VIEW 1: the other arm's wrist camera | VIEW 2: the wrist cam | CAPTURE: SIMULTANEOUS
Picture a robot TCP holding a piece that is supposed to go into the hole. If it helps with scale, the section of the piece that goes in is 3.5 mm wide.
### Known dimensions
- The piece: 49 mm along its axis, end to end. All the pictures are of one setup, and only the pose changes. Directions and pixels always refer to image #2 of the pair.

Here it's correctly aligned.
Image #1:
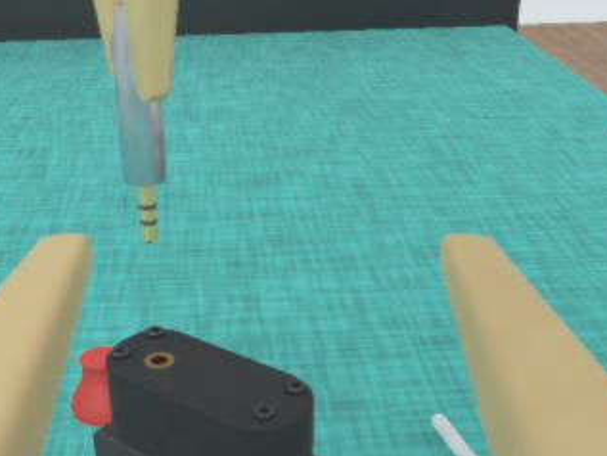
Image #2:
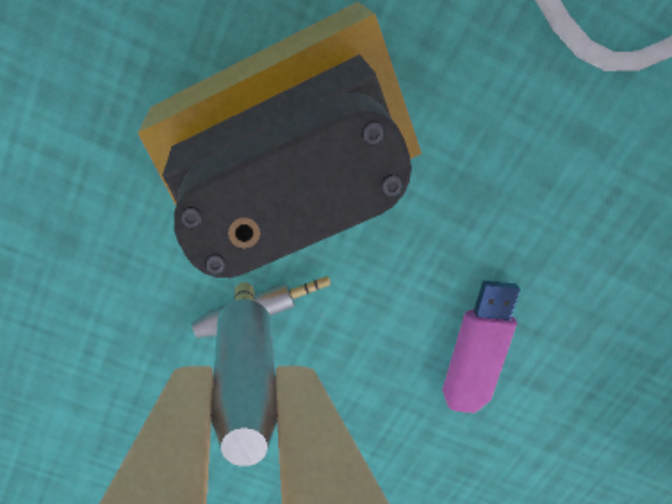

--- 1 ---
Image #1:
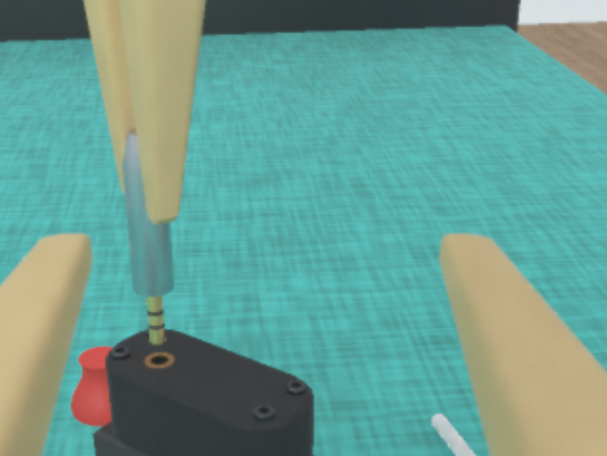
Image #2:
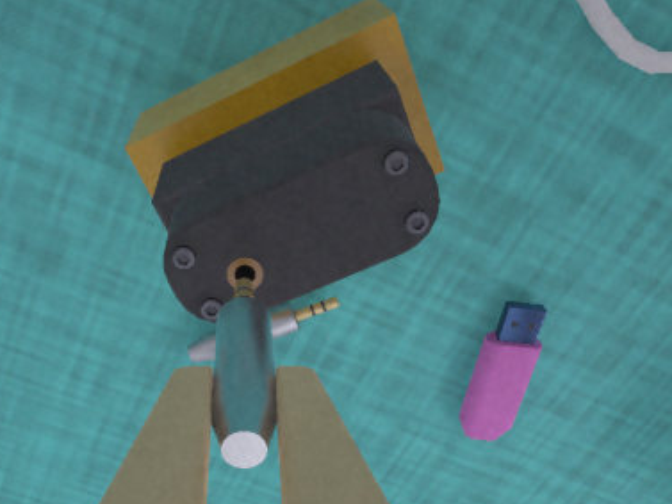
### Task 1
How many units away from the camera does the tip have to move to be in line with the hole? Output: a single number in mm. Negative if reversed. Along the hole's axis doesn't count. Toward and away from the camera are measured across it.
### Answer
0.0

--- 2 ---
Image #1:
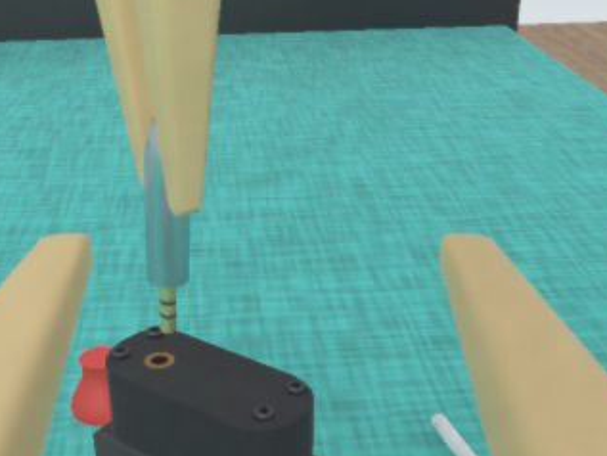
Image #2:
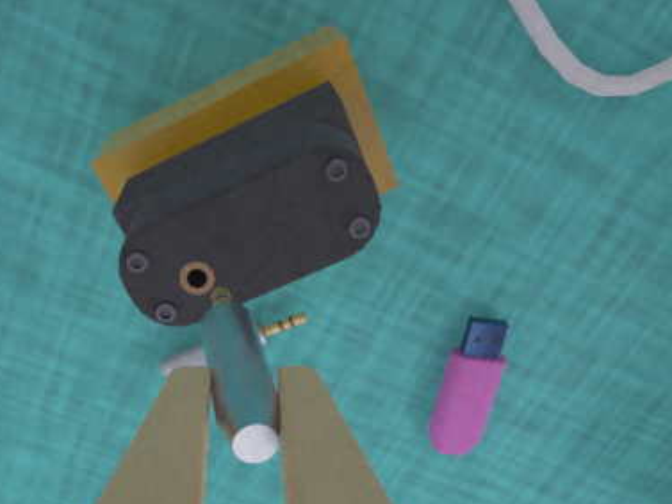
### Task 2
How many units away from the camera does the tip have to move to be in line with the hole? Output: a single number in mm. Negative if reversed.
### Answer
1.4

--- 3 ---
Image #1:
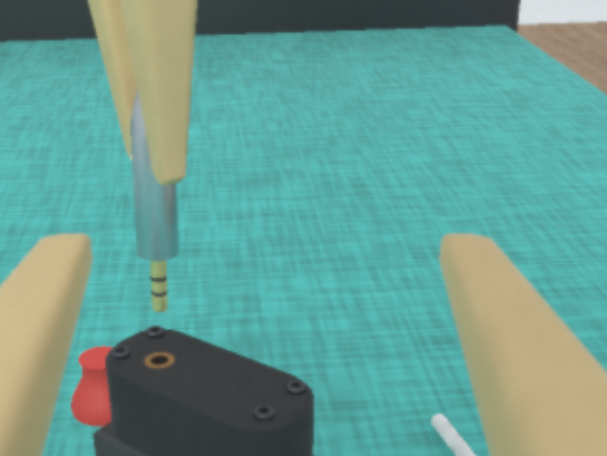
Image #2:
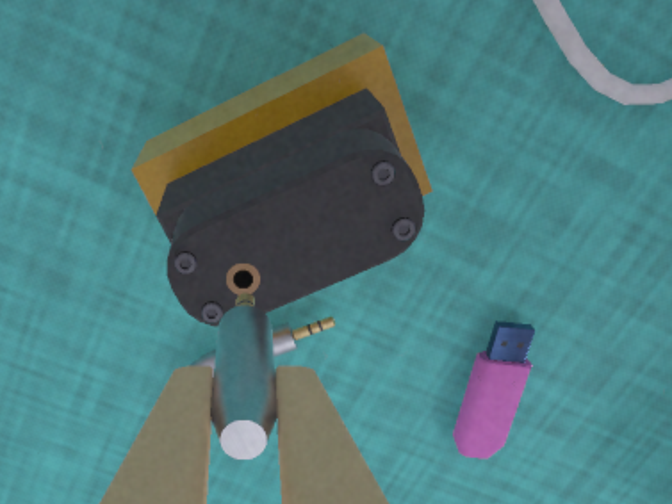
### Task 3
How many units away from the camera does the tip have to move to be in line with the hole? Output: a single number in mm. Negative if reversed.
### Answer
0.9

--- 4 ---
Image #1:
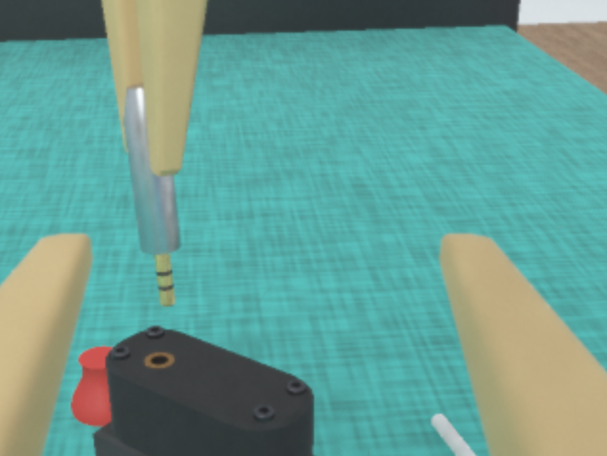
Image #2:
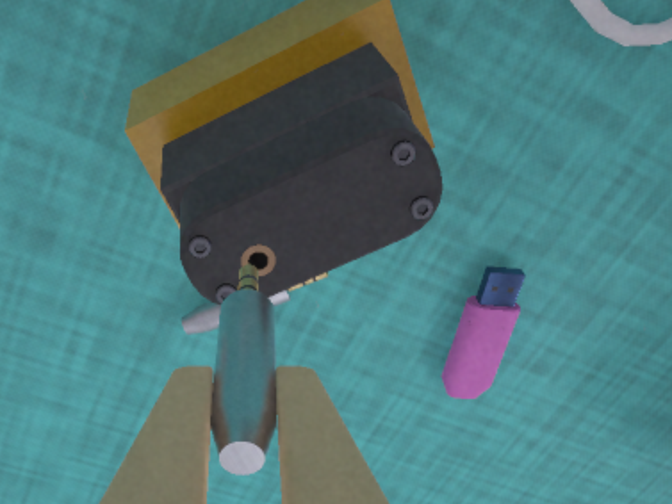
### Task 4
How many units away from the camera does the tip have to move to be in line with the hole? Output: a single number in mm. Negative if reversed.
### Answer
4.4
